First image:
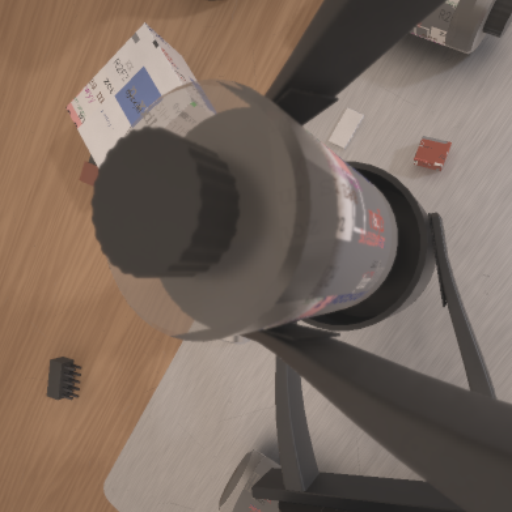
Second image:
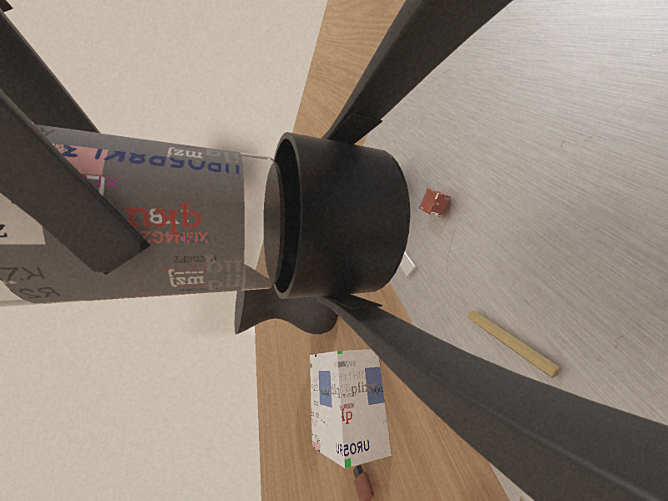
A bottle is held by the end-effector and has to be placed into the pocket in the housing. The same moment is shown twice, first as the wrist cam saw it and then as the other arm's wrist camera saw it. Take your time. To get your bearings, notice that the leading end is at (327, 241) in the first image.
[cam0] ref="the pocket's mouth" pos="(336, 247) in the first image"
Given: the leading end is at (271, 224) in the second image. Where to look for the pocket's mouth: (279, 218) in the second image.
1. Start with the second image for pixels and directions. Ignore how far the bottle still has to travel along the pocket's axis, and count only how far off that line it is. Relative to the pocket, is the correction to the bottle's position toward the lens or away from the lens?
Toward the lens
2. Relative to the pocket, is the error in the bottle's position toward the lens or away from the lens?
Away from the lens
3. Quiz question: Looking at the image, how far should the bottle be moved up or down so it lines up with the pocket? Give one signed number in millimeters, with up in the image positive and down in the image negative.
+2.7 mm
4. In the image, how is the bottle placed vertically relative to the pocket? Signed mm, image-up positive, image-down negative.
-2.7 mm
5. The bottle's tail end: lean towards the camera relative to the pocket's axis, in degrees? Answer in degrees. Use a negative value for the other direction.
0
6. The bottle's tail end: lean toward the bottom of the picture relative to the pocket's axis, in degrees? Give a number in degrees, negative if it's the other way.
1
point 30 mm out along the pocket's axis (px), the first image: (308, 241)
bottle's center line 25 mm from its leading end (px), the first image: (302, 236)
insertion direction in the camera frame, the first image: [0.48, -0.02, 0.88]
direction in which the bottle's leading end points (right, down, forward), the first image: [0.49, -0.03, 0.87]
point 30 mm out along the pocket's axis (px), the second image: (201, 214)
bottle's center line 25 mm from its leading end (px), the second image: (207, 222)
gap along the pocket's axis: 3.1 mm
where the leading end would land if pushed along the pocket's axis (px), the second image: (278, 224)
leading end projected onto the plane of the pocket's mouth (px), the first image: (329, 242)
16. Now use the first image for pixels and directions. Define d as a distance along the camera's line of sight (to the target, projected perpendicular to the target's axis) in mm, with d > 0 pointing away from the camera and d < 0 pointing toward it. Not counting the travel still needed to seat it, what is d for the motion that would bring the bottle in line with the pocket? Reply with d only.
-3.2
